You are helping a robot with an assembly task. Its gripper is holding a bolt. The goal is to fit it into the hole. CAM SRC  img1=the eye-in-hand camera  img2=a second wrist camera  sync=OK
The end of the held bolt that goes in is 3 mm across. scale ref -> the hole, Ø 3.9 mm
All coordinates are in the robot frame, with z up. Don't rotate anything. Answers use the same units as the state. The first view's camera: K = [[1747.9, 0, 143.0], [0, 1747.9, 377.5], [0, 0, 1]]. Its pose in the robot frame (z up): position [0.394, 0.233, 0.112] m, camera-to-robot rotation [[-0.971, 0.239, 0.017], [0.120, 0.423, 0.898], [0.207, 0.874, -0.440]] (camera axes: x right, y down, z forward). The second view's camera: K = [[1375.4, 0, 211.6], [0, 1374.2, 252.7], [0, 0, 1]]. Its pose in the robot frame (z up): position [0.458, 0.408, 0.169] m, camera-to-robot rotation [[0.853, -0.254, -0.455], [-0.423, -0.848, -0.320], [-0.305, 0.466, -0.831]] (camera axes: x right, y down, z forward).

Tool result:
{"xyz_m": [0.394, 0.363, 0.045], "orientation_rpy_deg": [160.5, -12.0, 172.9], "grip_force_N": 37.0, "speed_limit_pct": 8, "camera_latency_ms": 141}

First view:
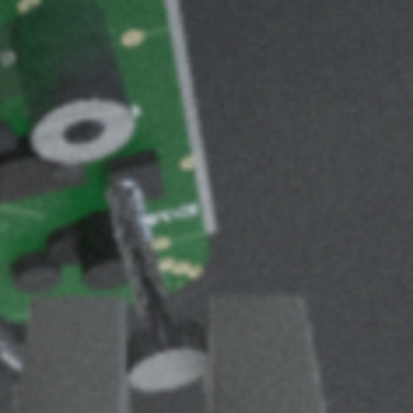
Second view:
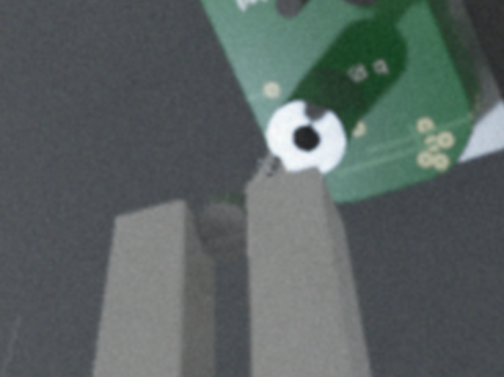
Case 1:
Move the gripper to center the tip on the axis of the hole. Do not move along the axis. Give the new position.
[0.396, 0.363, 0.045]
